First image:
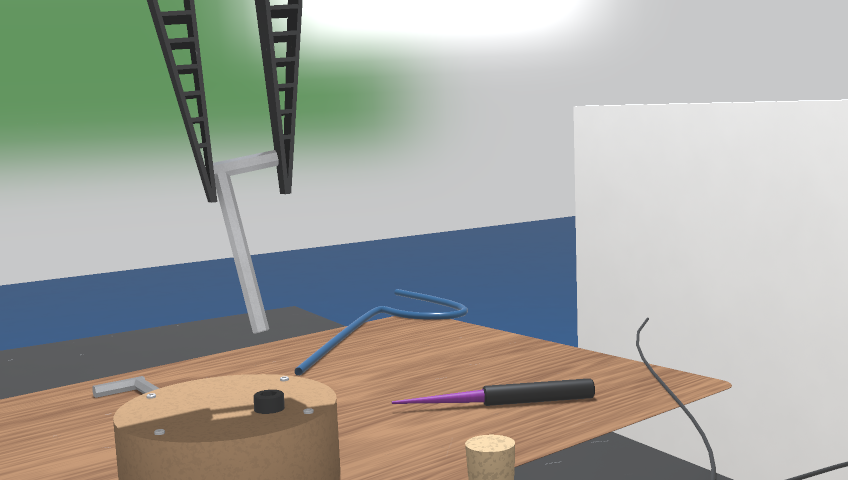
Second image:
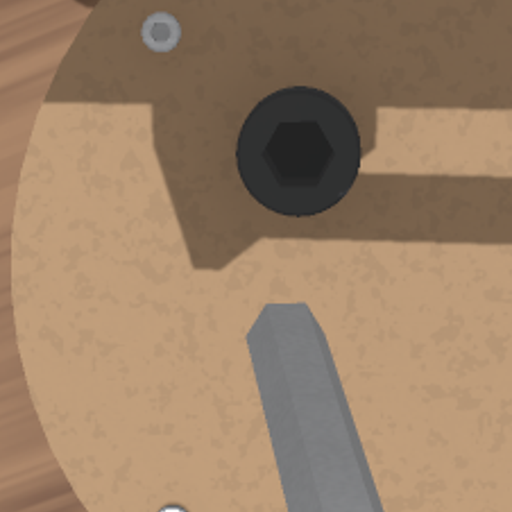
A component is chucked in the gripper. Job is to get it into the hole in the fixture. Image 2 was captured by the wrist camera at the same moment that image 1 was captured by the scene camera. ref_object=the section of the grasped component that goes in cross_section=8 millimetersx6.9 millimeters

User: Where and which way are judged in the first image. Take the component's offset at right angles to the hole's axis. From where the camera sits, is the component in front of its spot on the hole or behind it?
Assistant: behind
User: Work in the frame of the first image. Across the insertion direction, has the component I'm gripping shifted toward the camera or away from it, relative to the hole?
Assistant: It has shifted away from the camera.
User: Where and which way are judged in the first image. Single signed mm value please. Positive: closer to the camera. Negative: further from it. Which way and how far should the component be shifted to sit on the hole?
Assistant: 15.4
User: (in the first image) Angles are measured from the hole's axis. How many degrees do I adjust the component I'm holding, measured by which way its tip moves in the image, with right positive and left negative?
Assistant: -11°
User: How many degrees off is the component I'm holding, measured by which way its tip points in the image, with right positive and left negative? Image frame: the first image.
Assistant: 11°
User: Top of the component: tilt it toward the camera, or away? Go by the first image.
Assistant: Toward
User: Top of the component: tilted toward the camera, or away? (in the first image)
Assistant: Away
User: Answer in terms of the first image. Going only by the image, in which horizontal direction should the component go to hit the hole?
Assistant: Rightward
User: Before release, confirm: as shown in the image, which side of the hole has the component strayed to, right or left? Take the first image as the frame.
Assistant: Left
